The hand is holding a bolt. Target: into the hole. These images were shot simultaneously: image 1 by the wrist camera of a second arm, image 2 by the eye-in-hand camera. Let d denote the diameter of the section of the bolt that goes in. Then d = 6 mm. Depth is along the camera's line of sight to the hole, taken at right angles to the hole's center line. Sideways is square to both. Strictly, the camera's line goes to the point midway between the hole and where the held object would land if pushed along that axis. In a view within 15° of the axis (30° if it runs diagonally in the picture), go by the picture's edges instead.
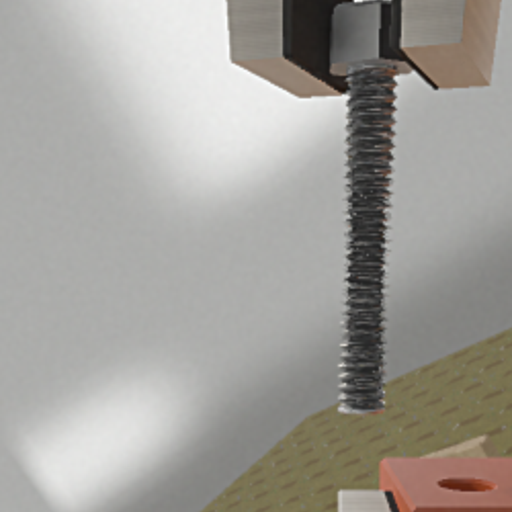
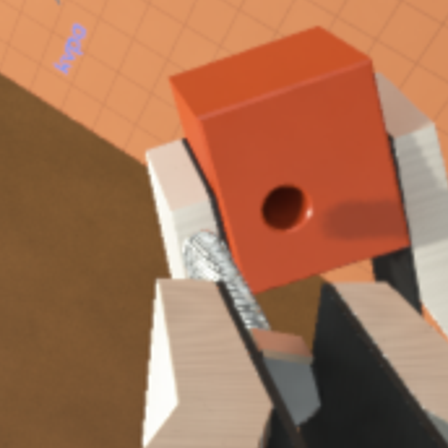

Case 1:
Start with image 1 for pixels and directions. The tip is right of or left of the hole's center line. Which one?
left
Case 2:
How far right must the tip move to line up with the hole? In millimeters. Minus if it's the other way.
13.3
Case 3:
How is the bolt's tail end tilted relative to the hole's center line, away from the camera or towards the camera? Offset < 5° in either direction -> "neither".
neither
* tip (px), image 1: (361, 411)
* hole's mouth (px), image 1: (466, 484)
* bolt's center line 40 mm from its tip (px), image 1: (372, 52)
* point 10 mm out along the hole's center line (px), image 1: (472, 404)
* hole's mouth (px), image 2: (286, 209)
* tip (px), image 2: (202, 250)
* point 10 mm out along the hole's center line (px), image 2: (303, 231)
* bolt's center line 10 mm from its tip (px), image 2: (215, 276)
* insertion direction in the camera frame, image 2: [0.00, -0.42, 0.91]
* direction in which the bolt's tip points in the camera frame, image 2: [0.00, -0.41, 0.91]
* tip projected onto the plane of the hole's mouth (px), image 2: (192, 229)
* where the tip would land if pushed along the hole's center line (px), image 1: (359, 481)
